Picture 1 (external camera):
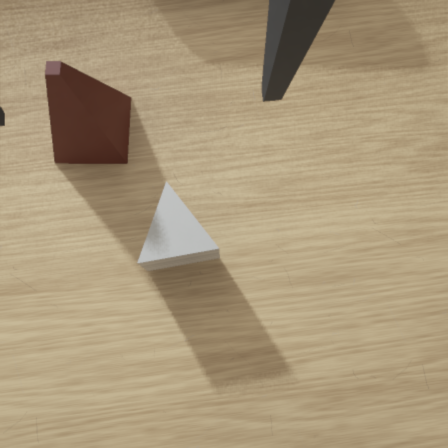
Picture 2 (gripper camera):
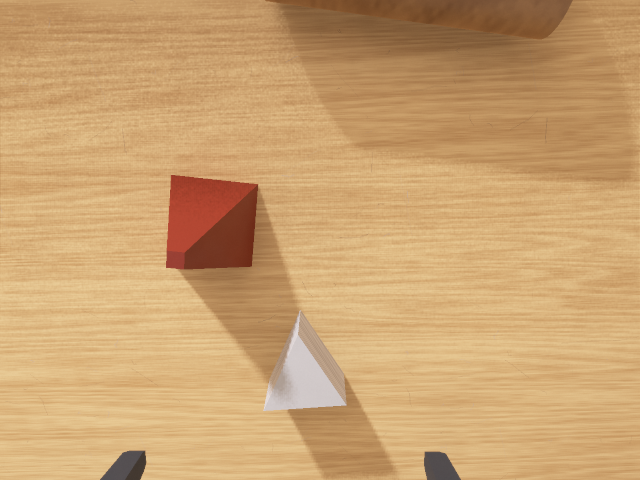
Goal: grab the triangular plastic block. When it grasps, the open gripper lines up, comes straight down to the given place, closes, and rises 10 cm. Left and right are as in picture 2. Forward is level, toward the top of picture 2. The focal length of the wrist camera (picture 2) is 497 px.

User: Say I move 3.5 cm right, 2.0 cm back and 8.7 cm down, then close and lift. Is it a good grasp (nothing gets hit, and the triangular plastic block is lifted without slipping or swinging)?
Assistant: No.
